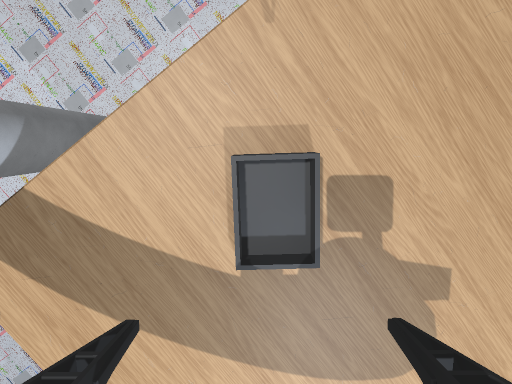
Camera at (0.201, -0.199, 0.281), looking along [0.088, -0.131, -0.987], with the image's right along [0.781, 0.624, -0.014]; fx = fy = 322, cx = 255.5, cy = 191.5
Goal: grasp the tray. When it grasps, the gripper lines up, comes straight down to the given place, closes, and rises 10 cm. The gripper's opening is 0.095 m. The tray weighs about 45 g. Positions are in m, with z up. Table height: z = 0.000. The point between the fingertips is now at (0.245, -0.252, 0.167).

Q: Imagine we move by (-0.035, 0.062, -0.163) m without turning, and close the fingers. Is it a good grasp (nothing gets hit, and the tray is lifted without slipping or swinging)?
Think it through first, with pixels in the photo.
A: Open fingertips: (219, 140) and (331, 139)
Their height above the table: 0.005 m
Way in: clear.
Between the pads: nothing. They close 0.009 m to the side of it.
Answer: No

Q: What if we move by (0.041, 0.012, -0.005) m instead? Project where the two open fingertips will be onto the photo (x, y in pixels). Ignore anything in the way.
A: (242, 355) and (478, 354)

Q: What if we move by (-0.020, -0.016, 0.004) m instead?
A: (67, 330) and (321, 329)

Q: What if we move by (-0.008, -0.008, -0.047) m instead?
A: (151, 276) and (330, 274)

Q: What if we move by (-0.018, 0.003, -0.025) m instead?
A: (131, 266) and (340, 264)

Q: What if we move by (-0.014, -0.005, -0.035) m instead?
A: (136, 275) and (331, 273)

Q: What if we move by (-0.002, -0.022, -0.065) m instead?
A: (156, 287) and (317, 286)
